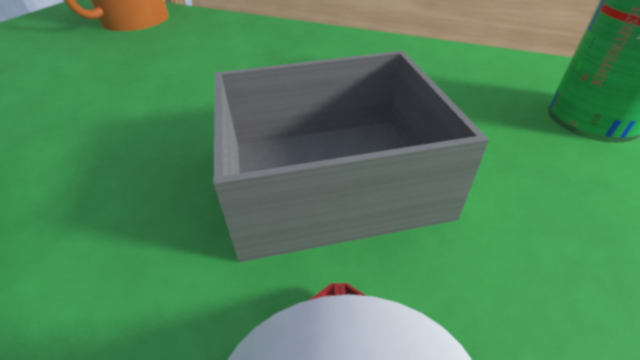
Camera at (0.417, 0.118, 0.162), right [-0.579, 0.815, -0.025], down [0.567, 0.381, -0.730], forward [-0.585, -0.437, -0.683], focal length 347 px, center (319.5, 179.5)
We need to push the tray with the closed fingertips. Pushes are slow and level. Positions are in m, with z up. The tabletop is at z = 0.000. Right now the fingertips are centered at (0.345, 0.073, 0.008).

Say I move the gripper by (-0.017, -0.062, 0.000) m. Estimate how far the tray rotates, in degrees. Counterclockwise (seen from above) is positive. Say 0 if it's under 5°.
-16

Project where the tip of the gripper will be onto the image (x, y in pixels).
(266, 216)

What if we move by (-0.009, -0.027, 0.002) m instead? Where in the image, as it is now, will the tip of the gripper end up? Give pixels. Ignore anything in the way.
(305, 252)
